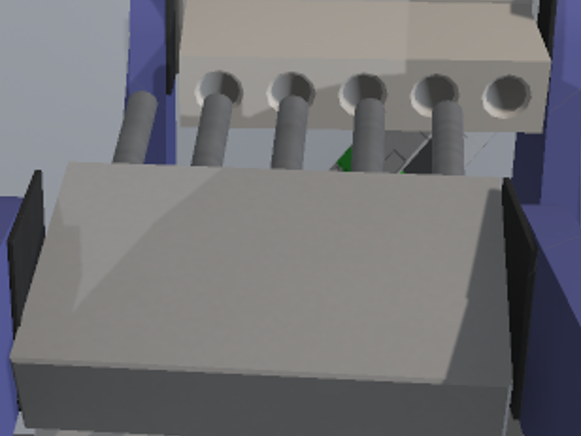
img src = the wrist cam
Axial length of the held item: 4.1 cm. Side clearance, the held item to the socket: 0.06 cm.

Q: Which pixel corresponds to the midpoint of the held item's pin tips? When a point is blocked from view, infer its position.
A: [293, 107]

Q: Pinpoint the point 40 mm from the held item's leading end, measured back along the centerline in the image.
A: [259, 400]

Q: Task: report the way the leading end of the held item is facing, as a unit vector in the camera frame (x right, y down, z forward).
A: [0.09, -0.66, 0.74]

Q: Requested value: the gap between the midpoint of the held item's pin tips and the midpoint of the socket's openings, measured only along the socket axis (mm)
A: 8.8 mm

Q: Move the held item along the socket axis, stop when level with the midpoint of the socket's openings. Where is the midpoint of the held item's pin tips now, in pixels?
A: [292, 71]

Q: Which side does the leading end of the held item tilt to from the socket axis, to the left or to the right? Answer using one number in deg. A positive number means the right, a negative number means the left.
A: 6

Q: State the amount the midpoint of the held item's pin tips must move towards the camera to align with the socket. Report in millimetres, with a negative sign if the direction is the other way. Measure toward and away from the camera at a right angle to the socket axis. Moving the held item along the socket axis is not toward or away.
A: -3.6

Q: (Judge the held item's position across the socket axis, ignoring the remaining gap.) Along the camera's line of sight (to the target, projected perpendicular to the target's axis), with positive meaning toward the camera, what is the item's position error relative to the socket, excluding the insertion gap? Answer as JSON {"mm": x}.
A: {"mm": 3.6}

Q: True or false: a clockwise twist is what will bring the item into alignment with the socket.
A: True

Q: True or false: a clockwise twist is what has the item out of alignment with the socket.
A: False

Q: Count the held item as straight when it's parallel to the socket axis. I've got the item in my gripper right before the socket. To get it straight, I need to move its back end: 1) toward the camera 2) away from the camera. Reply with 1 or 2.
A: 1

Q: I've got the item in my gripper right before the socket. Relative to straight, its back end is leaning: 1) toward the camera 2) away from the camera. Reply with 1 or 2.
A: 2

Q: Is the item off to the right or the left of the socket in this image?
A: The left

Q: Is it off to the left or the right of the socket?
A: left

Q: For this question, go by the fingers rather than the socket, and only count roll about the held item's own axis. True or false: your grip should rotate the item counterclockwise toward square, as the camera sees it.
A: False
